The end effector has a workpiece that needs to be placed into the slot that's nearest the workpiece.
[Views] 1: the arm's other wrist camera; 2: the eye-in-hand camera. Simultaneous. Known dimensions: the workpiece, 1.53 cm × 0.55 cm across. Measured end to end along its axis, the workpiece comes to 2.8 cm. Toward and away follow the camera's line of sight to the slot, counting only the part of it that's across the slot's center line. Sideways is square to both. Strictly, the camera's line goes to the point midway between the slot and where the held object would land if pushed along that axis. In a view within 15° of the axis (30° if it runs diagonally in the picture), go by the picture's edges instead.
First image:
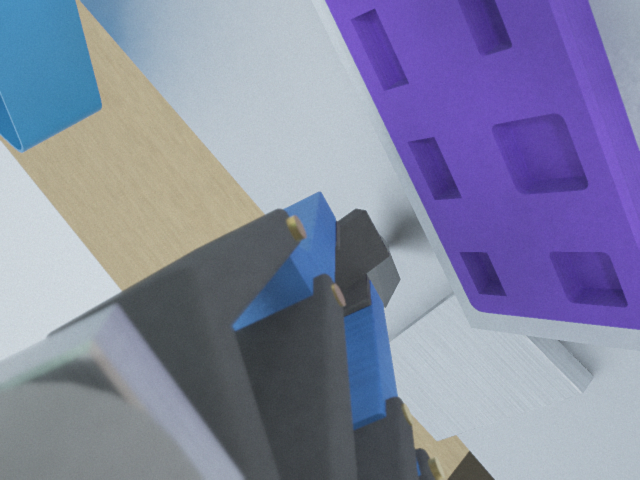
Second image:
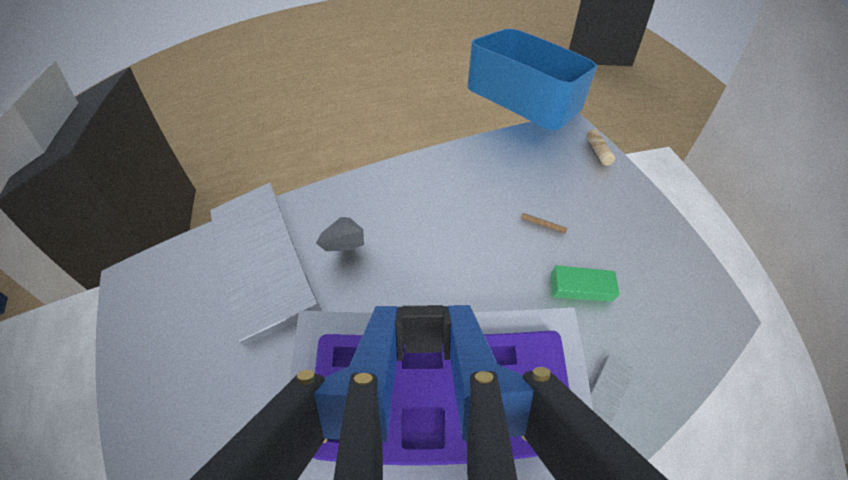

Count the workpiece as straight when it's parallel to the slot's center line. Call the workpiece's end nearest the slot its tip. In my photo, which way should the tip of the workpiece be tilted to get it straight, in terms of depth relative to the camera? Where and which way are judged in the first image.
Away from the camera

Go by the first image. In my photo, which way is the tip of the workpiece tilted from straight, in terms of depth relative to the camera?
Toward the camera

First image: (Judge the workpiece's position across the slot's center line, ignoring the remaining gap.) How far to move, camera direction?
4.3 mm away from the camera.
